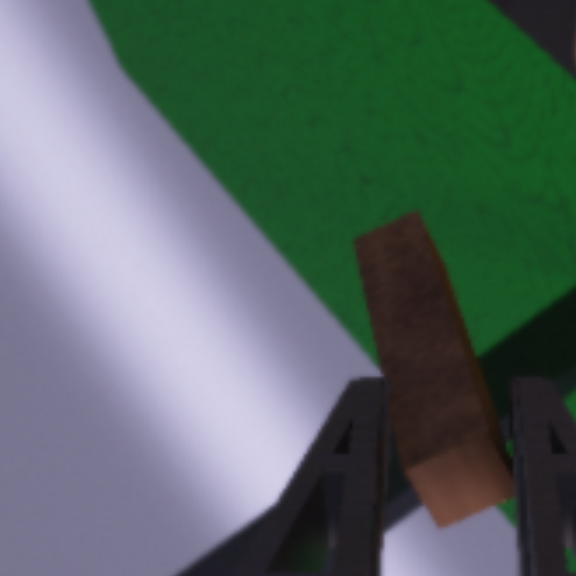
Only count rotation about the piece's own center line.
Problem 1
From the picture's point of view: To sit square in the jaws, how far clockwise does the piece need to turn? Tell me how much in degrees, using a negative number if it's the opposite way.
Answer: 23
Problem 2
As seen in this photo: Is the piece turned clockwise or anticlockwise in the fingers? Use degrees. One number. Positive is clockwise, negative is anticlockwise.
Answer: -23
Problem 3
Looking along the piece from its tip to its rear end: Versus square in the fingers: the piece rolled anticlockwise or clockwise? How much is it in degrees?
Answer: 23° clockwise
